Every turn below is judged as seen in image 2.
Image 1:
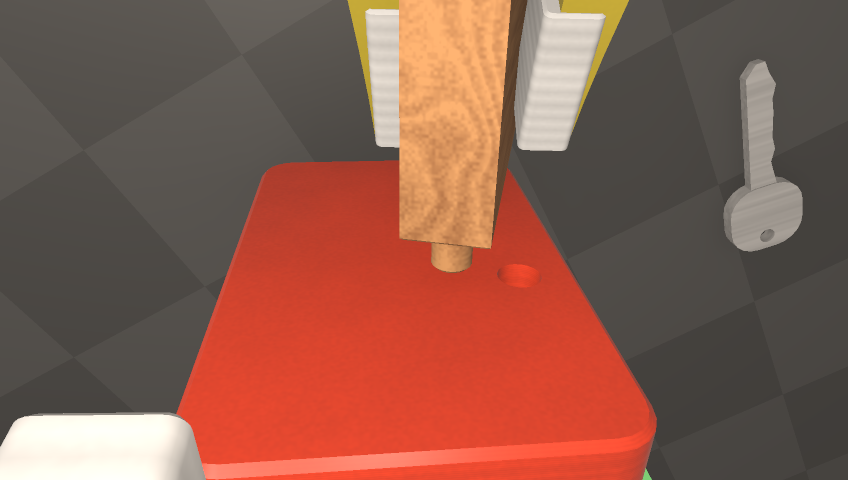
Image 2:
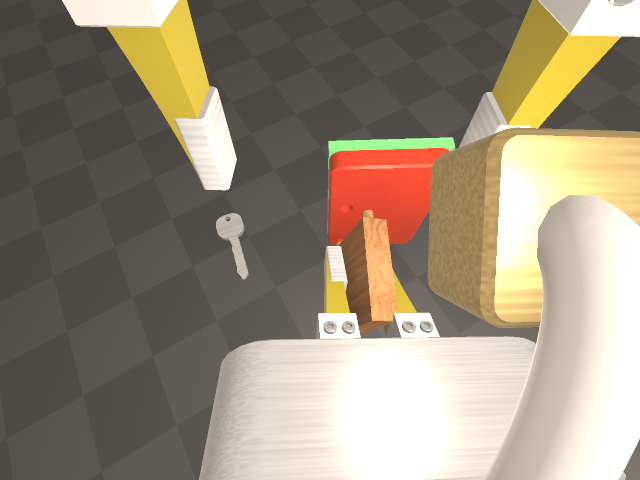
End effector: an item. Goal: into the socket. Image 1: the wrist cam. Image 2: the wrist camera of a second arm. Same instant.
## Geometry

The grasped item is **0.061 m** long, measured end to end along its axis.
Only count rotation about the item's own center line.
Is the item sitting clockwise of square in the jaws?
Yes
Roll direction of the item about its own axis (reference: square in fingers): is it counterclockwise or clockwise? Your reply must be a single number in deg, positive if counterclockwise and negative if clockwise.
-10
